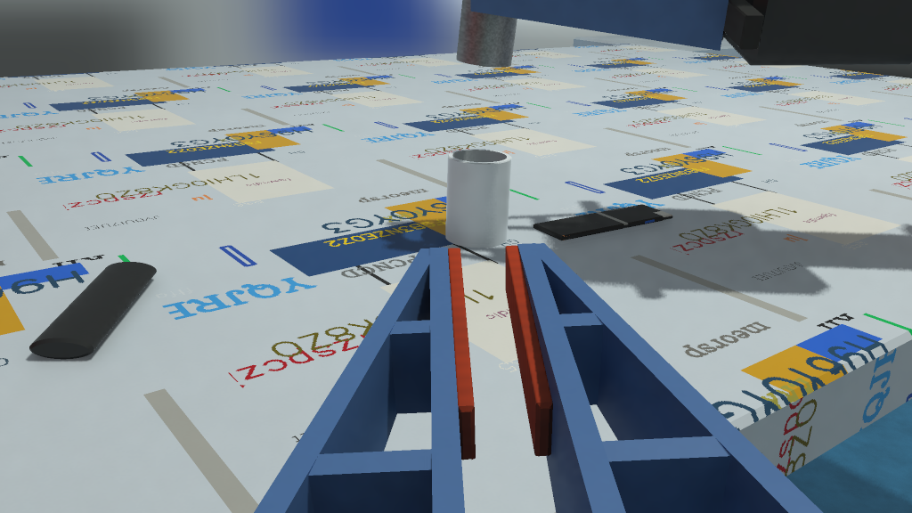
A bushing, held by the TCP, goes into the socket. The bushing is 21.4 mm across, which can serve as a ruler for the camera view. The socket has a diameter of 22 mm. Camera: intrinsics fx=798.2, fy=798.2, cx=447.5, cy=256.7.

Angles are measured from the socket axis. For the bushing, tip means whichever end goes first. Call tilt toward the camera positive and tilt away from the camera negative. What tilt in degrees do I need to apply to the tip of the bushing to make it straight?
+2°

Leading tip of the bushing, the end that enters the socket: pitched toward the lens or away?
Away

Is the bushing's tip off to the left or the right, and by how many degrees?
The left, 4°

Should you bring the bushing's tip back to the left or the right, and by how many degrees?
The right, 4°

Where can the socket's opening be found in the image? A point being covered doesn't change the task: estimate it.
[479, 155]

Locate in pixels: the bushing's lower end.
[483, 61]

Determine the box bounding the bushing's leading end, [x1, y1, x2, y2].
[456, 56, 510, 67]

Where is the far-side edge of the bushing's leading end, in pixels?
[483, 57]

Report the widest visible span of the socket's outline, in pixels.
54 px

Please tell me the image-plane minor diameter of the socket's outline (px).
12 px

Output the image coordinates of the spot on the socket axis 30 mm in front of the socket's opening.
[482, 80]

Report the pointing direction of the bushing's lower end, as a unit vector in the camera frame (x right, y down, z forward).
[-0.10, 0.92, 0.38]

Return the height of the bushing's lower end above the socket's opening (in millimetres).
37.2 mm

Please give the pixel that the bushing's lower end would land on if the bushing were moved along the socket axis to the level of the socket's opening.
[479, 156]
